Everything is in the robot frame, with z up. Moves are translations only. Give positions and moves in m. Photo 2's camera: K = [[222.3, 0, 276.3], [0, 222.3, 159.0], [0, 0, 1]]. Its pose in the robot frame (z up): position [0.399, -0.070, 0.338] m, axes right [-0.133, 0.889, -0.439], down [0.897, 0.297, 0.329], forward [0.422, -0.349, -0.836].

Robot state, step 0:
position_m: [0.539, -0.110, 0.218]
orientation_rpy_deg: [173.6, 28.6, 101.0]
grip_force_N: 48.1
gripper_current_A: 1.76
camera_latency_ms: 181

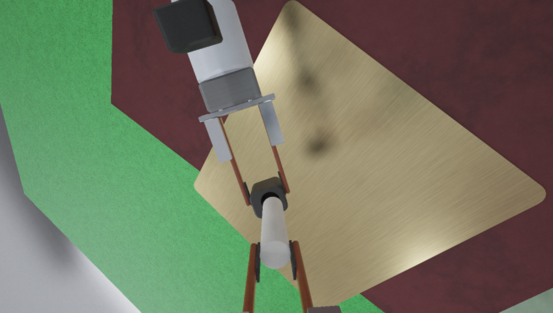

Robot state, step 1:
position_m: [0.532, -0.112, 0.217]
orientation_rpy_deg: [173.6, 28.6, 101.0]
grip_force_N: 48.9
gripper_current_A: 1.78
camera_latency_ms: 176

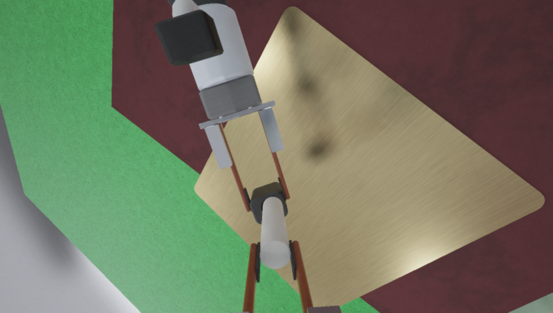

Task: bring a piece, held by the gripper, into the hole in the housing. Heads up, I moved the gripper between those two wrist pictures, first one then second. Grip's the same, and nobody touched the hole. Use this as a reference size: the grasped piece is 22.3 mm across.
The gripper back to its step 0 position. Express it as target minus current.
[0.007, 0.002, 0.001]
